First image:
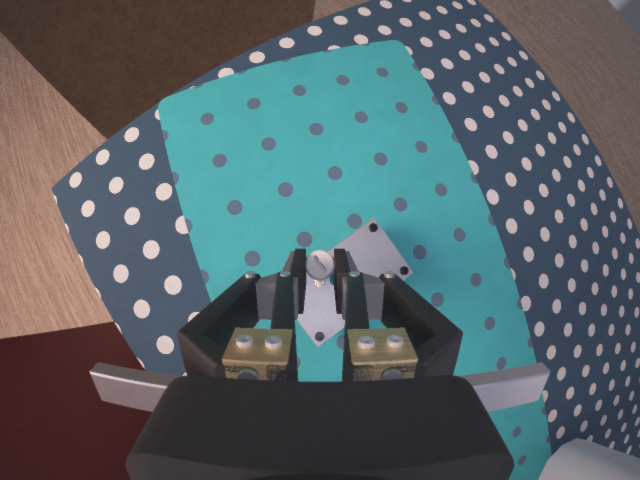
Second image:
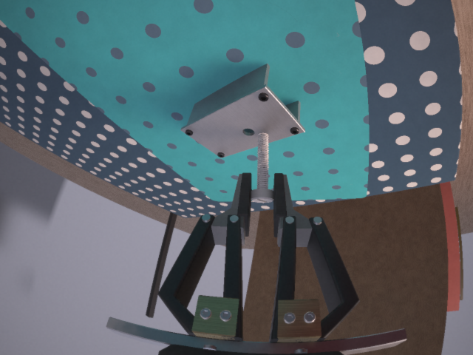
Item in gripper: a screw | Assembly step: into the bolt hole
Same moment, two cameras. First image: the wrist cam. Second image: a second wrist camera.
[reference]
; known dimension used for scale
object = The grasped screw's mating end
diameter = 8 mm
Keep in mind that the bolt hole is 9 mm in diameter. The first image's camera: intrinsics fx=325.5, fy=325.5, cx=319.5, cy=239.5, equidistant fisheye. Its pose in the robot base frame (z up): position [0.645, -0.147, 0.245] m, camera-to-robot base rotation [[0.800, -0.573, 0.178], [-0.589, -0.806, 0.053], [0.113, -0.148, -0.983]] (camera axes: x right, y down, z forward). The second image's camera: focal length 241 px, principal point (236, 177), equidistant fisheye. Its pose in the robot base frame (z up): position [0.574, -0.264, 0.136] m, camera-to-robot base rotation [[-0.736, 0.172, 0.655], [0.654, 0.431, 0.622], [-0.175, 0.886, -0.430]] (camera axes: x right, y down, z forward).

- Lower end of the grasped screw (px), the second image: (263, 135)
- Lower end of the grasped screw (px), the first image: (319, 281)

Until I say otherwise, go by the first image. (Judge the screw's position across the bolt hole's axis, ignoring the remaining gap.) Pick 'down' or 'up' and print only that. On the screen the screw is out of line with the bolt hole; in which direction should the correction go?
up

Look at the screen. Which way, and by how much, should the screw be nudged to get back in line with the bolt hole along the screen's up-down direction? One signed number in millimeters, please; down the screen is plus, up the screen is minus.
-1.4 mm
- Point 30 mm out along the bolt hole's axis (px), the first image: (344, 277)

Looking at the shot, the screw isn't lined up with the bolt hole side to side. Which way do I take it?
Right

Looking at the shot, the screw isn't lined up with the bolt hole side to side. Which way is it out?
Left
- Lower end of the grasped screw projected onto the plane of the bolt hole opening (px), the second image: (263, 132)
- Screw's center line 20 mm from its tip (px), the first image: (319, 275)
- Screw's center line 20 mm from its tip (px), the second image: (263, 160)

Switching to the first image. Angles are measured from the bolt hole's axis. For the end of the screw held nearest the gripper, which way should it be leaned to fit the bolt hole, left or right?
right

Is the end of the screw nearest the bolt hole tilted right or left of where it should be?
right
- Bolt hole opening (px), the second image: (248, 132)
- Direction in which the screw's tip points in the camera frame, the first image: [0.00, 0.31, 0.95]

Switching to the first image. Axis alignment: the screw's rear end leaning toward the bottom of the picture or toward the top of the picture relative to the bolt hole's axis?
Up
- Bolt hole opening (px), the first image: (336, 279)
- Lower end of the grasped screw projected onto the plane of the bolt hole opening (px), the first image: (319, 281)
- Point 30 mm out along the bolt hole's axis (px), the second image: (241, 167)

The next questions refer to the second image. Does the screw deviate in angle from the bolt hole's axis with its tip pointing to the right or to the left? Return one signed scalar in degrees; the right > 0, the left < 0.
-7.5

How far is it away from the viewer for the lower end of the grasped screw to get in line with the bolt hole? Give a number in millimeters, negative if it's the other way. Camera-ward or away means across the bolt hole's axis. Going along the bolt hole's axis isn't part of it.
+2.8

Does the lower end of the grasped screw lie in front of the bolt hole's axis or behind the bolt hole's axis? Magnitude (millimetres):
In front, 2.8 mm

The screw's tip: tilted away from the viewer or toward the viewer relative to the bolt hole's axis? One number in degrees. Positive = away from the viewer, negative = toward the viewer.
-8.8

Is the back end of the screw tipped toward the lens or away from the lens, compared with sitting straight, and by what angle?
Away from the lens, 8.8°
